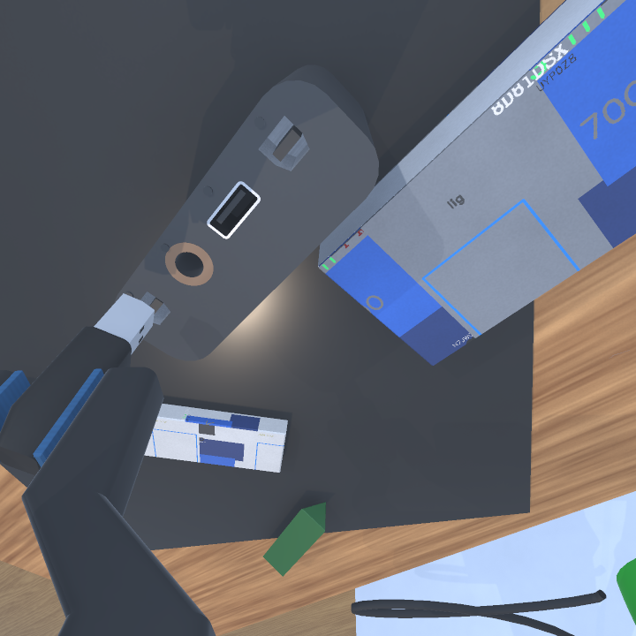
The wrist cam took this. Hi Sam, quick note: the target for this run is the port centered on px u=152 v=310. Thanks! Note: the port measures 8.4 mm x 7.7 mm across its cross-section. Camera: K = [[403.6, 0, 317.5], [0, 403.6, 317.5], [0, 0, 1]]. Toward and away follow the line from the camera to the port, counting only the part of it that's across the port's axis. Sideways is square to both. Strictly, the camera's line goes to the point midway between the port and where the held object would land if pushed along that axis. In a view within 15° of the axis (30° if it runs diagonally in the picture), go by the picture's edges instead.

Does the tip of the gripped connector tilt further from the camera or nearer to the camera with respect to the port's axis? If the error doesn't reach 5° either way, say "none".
Nearer
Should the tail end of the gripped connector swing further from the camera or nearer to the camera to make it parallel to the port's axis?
Nearer
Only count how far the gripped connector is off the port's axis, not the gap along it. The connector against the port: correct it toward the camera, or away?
away
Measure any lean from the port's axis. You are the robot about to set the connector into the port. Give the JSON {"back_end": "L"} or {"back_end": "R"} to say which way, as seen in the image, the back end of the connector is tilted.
{"back_end": "L"}
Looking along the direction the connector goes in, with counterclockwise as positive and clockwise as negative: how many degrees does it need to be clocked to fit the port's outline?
-20°
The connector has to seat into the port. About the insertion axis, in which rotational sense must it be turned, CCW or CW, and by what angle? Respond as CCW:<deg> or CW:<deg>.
CW:20
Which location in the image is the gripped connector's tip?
(138, 311)
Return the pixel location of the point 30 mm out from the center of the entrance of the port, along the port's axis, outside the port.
(95, 392)
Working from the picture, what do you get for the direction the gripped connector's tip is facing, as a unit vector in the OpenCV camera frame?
[0.20, -0.66, 0.73]
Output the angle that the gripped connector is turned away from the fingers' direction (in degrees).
15
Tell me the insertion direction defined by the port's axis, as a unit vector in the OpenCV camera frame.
[0.05, -0.57, 0.82]
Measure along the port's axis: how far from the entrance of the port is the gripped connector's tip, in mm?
11.2 mm
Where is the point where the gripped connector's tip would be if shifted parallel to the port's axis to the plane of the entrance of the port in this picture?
(157, 286)
